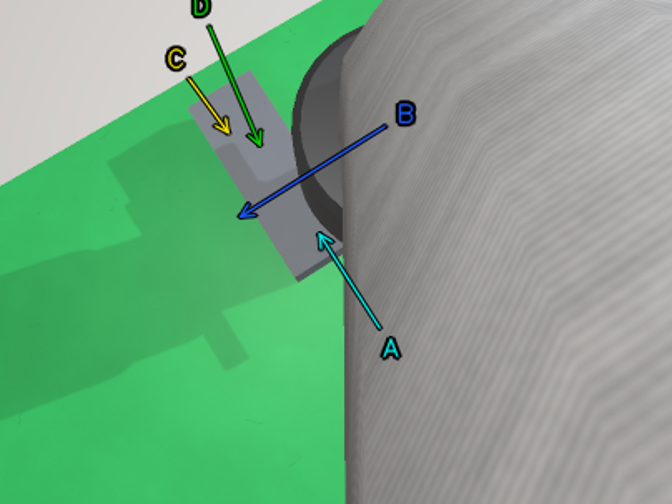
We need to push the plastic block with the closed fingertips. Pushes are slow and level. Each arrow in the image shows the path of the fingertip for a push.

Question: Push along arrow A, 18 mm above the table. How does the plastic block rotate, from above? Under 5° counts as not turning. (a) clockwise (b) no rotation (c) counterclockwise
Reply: b
